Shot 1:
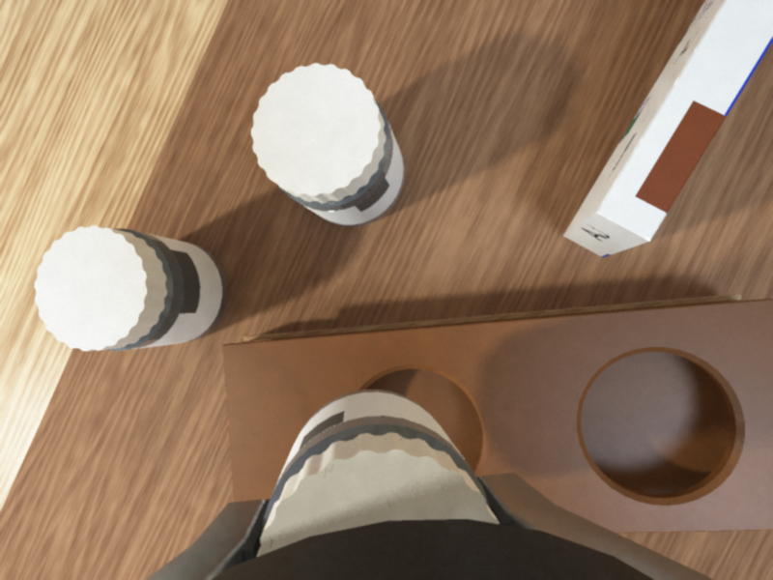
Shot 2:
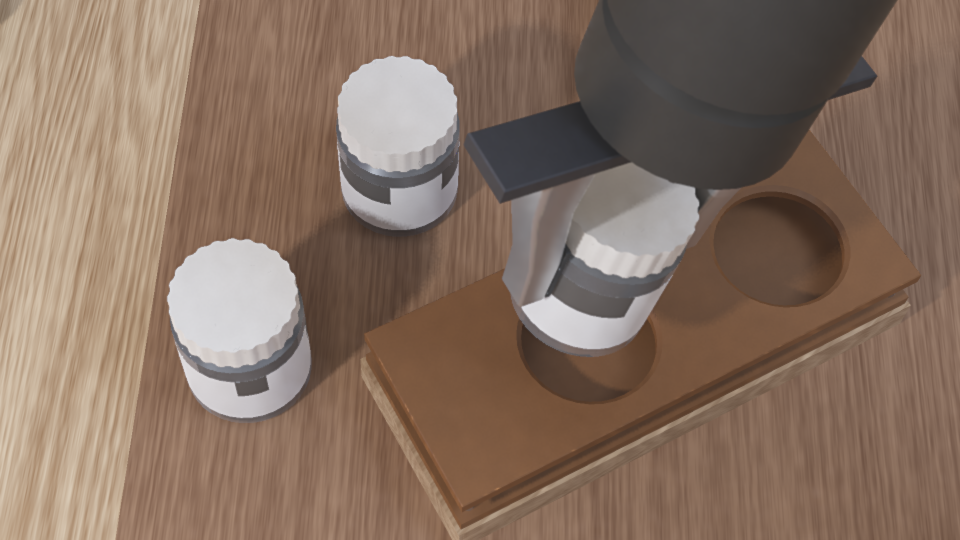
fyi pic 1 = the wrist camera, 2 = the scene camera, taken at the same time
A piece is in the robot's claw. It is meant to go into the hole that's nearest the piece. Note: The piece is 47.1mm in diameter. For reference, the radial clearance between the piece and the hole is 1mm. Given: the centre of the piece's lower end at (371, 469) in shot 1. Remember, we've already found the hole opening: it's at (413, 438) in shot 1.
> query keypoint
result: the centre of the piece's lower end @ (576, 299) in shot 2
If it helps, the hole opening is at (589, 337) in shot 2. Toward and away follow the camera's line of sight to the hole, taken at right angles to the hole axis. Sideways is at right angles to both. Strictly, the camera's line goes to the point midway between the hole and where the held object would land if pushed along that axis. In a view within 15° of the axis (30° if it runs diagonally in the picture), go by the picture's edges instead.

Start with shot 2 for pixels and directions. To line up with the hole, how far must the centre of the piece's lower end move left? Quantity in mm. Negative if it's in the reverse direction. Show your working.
Leading end at (576, 299), hole at (589, 337)
Gap along the axis ≈ 35.6 mm
Pushed straight in, it lands at (567, 346)
Its miss has a component of 19.9 px left
Scale that way ≈ 2.8 px/mm
Offset = 19.9 / 2.8 = 7.1 mm
=> -7.1
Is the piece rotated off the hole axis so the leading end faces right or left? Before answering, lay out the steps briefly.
Leading end at (576, 299)
50 mm back along its center line: (620, 213)
If it were straight, that would be at (589, 224)
The difference has a component of 28.2 px right
At about 3.23 px/mm, that's 28.2 / 3.23 = 8.7 mm
Its rear end leans asin(8.7 / 50) = 10° that way, so its leading end points left
=> Left
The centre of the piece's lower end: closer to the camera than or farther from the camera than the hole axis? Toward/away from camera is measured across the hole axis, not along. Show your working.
Shot 2: leading end at (576, 299), hole at (589, 337)
Shot 1: leading end at (371, 469), hole at (413, 438)
Let g be the gap along the axis, d the offset away from shot 2's camera, and s the offset to the right in shot 2
s ≈ -7.1 mm
In shot 2 it looks 11.4 mm out along the axis: 0.45 g + 0.89 d + 0.01 s = 11.4
In shot 1 it looks 12.9 mm out along the axis: 0.27 g - 0.93 d + 0.24 s = 12.9
Solving: g = 35.9 mm, d = -5.3 mm
=> Closer
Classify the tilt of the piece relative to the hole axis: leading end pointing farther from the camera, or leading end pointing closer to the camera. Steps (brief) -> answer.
Leading end at (576, 299)
50 mm back along its center line: (620, 213)
If it were straight, that would be at (589, 224)
The difference has a component of 17.8 px farther from the camera
At about 2.75 px/mm, that's 17.8 / 2.75 = 6.5 mm
Its rear end leans asin(6.5 / 50) = 7° that way, so its leading end points closer to the camera
=> Closer
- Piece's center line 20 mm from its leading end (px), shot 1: (374, 494)
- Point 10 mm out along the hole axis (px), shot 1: (410, 445)
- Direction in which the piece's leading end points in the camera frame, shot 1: [-0.06, 0.04, 1.00]
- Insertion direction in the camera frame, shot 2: [-0.03, 0.48, 0.87]
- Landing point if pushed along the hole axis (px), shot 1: (389, 437)
